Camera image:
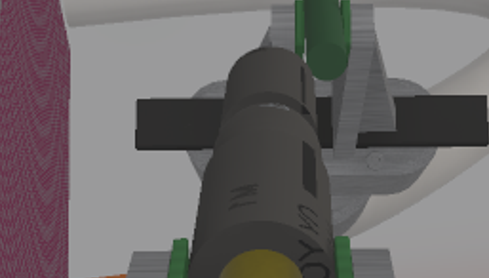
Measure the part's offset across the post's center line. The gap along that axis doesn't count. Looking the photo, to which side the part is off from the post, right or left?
Left
